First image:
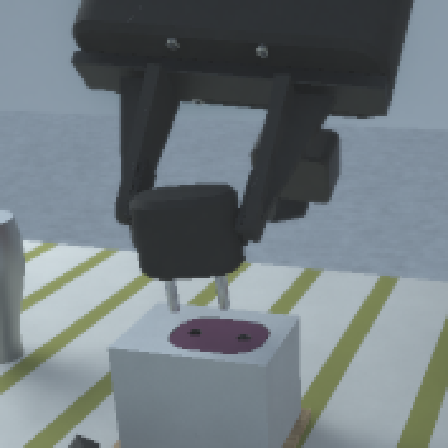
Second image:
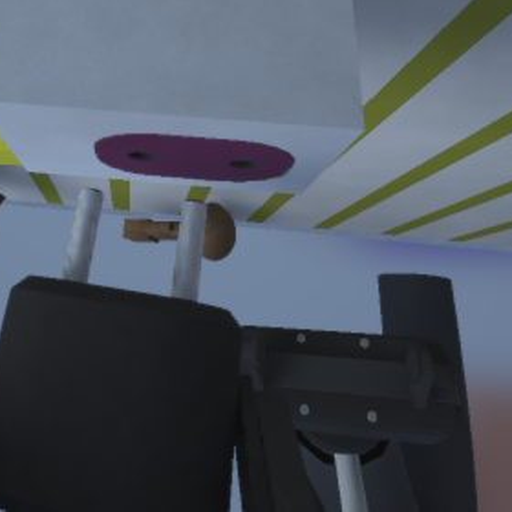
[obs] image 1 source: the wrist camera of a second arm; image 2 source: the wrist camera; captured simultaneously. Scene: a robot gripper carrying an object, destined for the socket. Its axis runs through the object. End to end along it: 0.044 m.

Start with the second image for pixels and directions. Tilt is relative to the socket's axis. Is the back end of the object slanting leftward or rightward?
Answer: It slants leftward.
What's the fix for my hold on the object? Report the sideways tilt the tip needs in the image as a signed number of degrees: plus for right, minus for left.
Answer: -4.2°
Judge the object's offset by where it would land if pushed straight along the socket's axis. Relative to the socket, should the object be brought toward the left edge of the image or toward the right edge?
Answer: It should be brought toward the right edge.
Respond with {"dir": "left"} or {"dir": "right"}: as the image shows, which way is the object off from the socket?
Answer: {"dir": "left"}
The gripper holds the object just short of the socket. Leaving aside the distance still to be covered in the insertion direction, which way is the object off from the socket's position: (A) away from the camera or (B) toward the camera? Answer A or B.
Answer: B
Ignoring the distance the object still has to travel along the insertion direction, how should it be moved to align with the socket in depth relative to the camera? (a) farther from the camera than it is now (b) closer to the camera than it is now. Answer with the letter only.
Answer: a
